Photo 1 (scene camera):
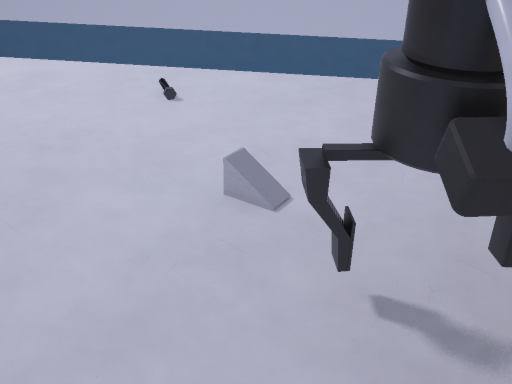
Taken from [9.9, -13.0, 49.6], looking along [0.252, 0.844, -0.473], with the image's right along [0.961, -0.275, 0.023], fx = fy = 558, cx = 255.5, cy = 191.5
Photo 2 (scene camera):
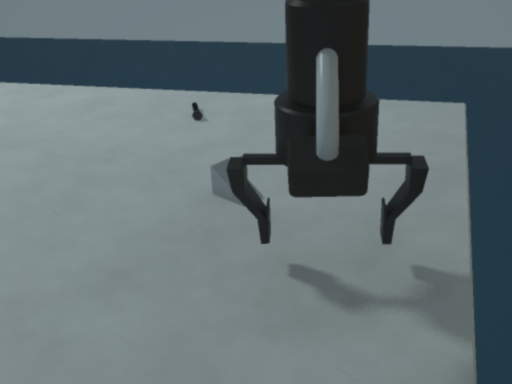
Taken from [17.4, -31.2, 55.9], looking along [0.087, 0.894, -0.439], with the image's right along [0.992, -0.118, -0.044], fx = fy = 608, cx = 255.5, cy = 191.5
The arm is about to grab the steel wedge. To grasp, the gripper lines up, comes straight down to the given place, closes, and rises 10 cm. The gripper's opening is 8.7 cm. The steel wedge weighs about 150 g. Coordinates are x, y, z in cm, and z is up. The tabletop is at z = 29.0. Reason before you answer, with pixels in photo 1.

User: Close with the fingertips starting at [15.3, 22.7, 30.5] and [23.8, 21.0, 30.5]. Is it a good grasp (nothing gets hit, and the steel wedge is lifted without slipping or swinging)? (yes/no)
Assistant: Open fingertips: [186, 188] and [305, 187]
Their height above the table: 1.5 cm
Way in: clear.
The fingers overlap it by 0.7 cm from their tips.
They meet a corner or a slope.
That's too steep for friction to hold.
Answer: no
